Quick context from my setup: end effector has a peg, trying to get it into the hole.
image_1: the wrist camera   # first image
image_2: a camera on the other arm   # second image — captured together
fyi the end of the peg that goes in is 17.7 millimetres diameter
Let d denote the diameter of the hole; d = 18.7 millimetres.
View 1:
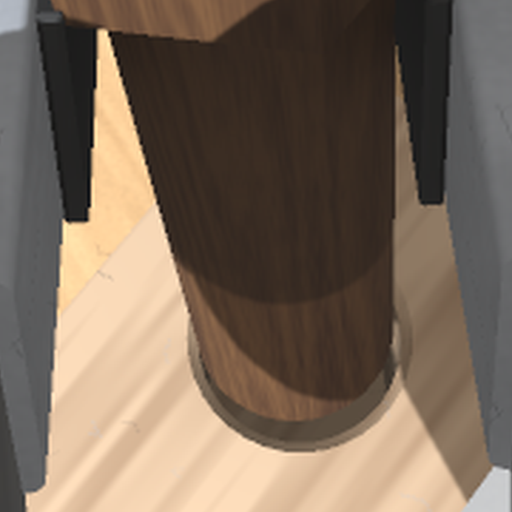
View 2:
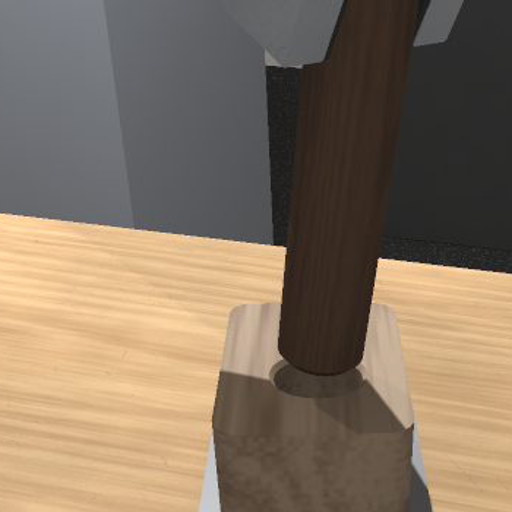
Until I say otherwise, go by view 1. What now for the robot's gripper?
Tilt the peg's top 3° right and 7° down in the image, pivoting on its lower end. Then slide it straight in.
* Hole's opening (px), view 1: (299, 336)
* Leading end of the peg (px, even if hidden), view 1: (295, 328)
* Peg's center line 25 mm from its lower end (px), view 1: (281, 224)
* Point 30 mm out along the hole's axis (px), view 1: (303, 259)
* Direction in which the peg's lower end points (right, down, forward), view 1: [0.06, 0.52, 0.85]
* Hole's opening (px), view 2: (318, 374)
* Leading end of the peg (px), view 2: (319, 358)
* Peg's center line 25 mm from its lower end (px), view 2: (333, 243)
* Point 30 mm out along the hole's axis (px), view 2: (316, 232)
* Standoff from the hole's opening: 3.5 mm
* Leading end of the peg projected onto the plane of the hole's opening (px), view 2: (319, 373)
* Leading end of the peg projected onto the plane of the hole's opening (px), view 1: (295, 336)
